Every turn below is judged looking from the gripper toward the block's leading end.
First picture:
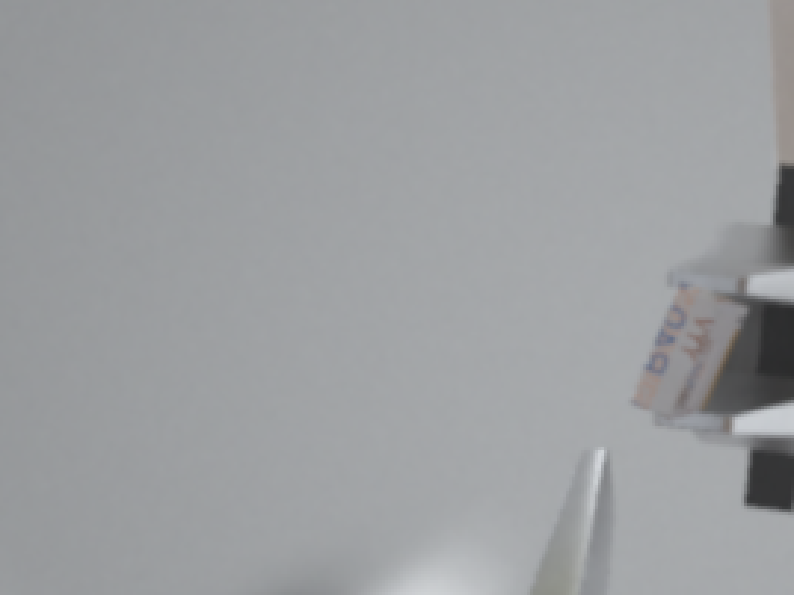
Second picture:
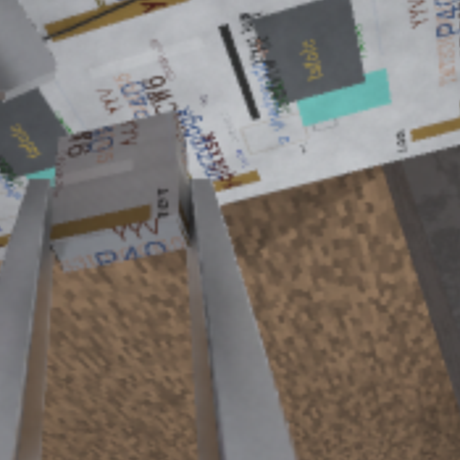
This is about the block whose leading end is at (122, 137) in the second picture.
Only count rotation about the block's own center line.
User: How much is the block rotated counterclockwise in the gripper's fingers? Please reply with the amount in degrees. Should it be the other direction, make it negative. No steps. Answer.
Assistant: 18
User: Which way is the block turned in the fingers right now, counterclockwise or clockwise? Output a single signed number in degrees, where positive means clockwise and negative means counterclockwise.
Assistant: -18
